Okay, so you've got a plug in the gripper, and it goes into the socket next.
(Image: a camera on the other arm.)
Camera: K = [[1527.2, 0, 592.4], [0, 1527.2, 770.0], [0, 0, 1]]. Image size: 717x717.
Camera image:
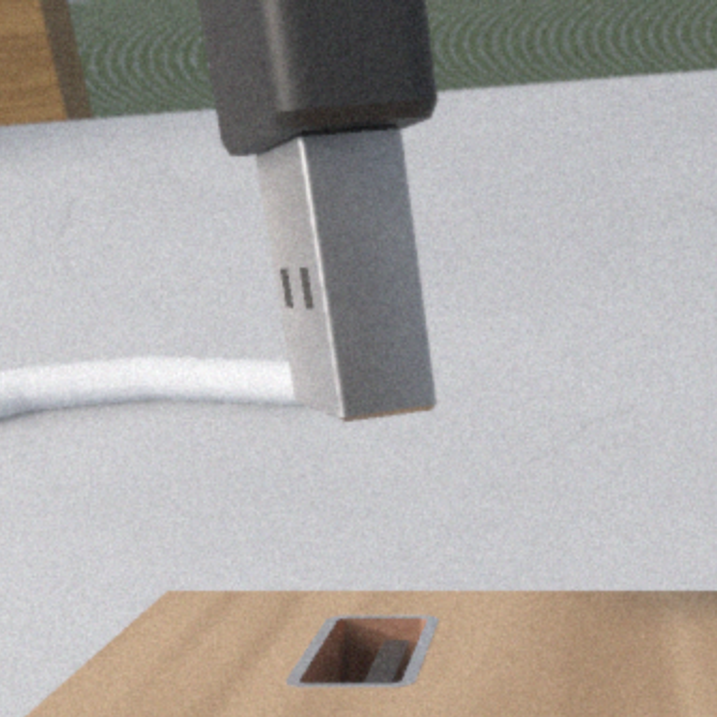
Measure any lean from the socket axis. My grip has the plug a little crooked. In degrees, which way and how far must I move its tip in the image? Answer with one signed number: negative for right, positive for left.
5.5°
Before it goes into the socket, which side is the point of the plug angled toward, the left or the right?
It's angled toward the right.
